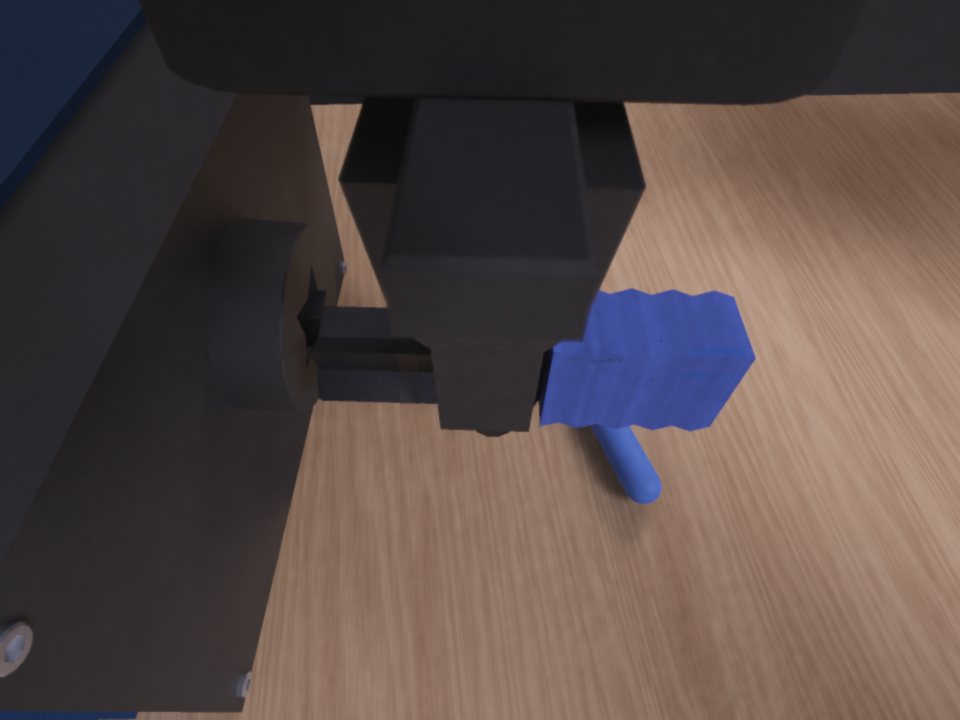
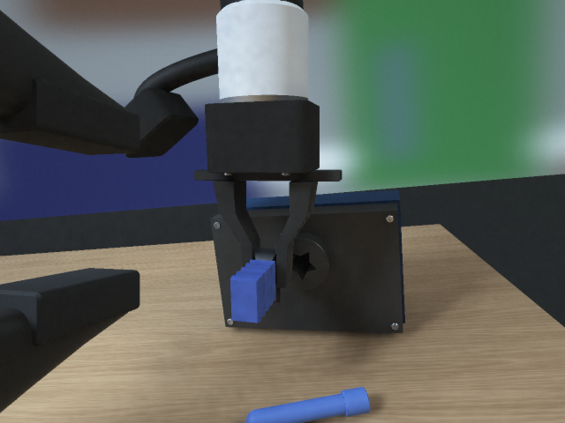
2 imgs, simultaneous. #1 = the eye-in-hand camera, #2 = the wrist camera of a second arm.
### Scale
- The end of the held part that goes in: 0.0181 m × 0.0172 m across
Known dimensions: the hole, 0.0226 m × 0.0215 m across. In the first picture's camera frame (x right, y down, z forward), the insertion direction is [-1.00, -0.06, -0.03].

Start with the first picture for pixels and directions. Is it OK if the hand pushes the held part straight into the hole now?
Not yet. Tilt the held part's back end 2.2° away from the camera, pivoting on its tip. Turn it 4.2° counterclockwise, as seen from its back end. Move the held part 7 mm up in the image and 12 mm away from the camera. Then guide it straight in.
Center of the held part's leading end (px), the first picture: (324,353)
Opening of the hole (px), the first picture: (313,318)
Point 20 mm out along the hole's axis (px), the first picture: (406,324)
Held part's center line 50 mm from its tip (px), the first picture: (580,360)
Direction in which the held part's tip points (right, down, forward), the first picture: [-1.00, -0.03, 0.01]
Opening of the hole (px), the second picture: (300,264)
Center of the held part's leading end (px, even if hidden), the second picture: (281,260)
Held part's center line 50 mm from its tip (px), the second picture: (259,283)
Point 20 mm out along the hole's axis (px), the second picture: (294,275)
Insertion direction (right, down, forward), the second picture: [0.25, -0.22, 0.94]
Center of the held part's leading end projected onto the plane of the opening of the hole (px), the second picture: (283,257)
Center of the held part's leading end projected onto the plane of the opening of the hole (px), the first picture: (294,351)
